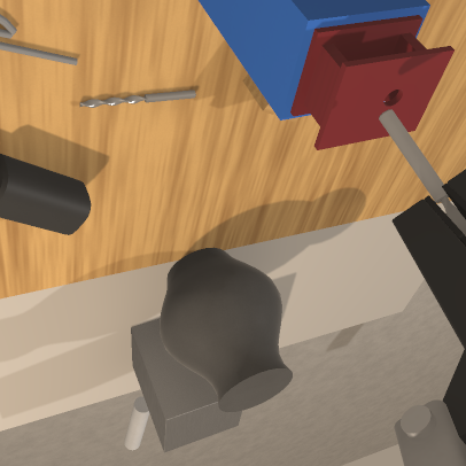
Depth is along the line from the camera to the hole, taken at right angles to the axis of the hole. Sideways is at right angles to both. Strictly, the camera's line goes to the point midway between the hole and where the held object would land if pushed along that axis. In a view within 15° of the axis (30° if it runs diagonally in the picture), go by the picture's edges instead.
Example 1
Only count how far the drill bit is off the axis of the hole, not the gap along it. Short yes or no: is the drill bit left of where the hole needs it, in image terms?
Yes
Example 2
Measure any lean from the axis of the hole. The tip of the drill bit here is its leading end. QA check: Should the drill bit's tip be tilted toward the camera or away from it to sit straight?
The tip should be tilted 18° away from the camera.
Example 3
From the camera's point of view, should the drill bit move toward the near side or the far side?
Toward the far side.
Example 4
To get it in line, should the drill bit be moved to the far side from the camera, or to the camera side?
To the far side from the camera, 7.2 mm.
